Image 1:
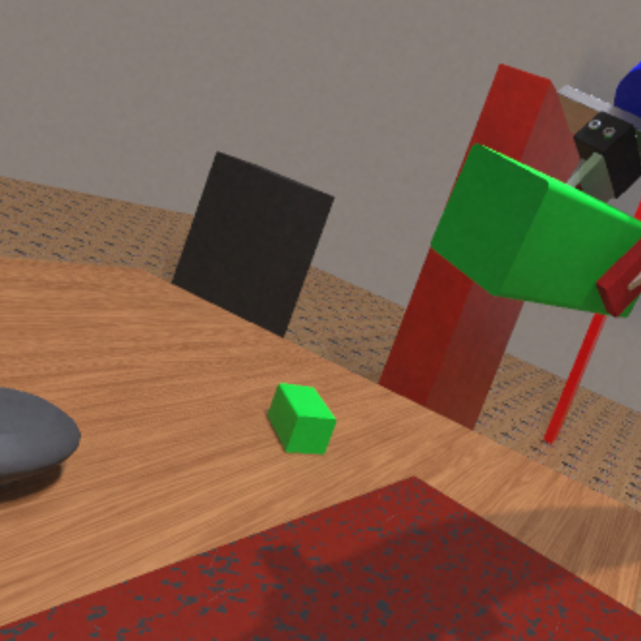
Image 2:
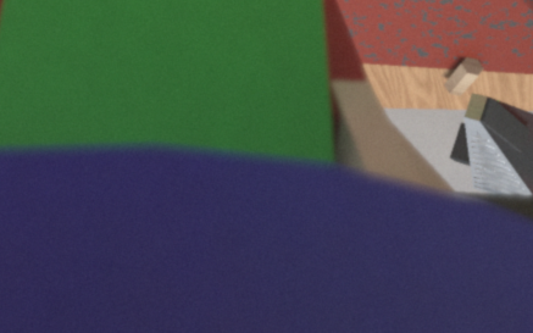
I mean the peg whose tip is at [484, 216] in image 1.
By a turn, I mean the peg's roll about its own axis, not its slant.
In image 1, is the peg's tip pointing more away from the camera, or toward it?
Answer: toward
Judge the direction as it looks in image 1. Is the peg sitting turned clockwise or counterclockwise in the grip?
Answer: counterclockwise
